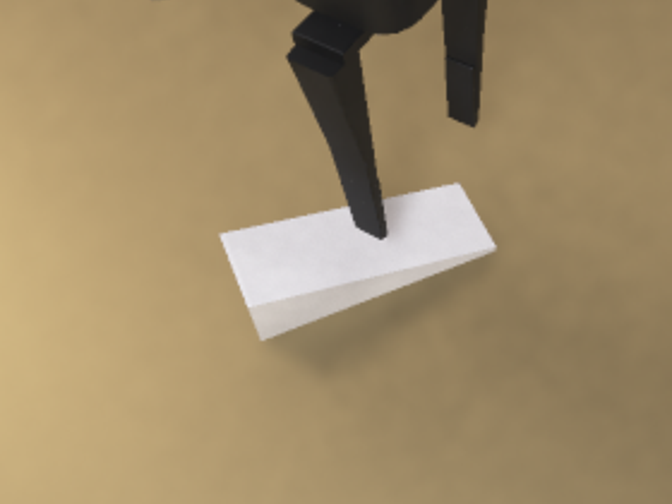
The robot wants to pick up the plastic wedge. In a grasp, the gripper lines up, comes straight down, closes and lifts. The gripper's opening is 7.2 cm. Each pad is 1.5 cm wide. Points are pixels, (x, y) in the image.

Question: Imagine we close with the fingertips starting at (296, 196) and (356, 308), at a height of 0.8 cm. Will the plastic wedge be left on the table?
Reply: No
